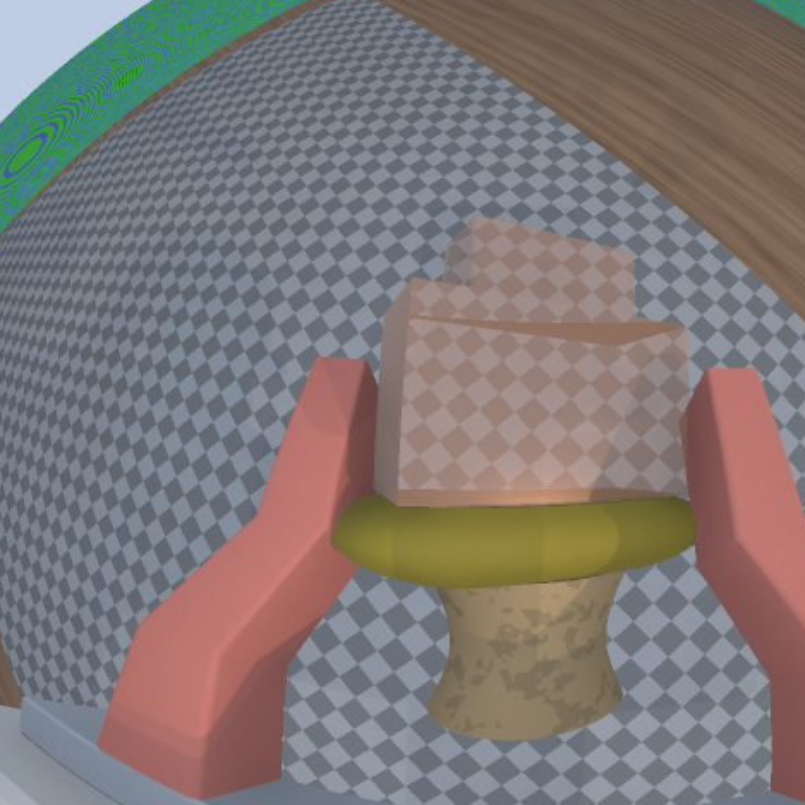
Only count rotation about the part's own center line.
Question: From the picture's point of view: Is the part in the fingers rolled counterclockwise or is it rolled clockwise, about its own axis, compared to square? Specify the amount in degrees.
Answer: Clockwise, 27°
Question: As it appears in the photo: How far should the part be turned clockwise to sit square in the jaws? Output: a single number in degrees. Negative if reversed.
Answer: -27
